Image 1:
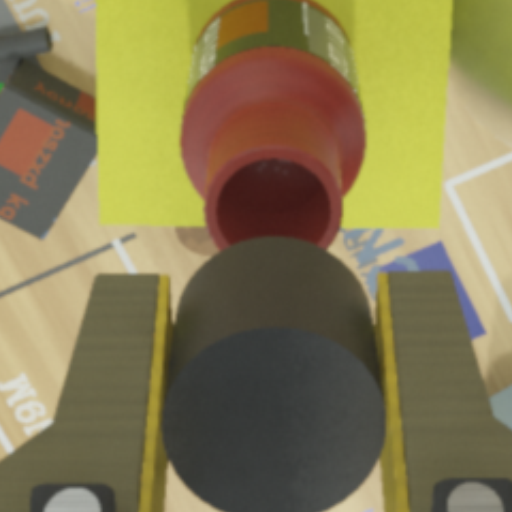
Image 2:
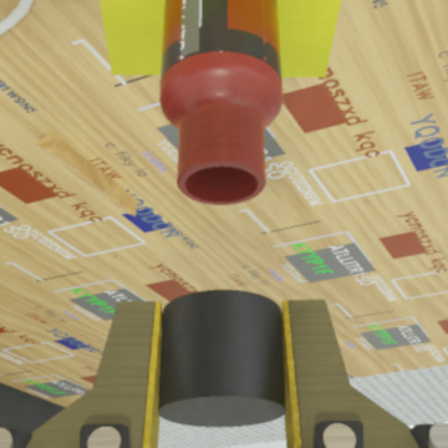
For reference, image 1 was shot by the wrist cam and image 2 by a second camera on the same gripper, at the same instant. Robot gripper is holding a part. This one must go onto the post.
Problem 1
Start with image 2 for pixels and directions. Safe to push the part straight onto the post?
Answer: Yes. It's lined up and straight, so push it straight on.
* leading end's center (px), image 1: (273, 325)
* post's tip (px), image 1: (273, 211)
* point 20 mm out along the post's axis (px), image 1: (273, 298)
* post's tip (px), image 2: (221, 185)
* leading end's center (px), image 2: (221, 311)
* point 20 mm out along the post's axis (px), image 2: (221, 282)
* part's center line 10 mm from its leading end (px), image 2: (222, 369)
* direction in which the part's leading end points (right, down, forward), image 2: [-0.01, -0.81, 0.59]
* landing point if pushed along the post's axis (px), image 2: (221, 185)
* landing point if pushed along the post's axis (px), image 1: (273, 211)

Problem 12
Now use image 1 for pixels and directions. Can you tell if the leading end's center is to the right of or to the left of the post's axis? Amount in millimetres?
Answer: 0 mm
